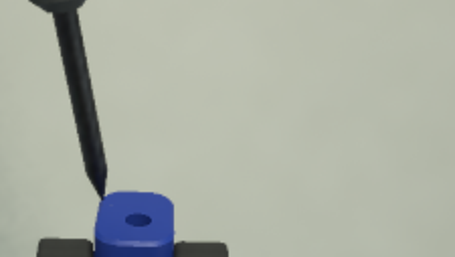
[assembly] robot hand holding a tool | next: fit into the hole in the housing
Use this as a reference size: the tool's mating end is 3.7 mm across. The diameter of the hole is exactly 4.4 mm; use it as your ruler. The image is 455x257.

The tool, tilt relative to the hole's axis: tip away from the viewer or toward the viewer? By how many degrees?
away, 4 degrees
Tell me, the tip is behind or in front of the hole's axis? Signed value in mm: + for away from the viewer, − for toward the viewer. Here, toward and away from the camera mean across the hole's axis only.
4.9
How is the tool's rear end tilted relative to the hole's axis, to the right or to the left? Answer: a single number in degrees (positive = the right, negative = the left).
-10
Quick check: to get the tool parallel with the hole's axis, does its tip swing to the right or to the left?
left
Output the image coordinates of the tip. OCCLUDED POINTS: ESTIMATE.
(102, 199)
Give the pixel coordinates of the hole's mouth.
(138, 220)
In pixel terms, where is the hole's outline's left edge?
(124, 219)
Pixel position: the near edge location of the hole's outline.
(138, 226)
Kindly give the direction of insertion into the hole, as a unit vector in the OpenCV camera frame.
[-0.04, 0.90, 0.44]
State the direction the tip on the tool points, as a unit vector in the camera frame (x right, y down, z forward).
[0.13, 0.85, 0.51]
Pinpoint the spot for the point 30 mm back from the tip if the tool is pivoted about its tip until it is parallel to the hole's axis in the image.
(104, 20)
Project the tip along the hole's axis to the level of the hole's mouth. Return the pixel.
(102, 205)
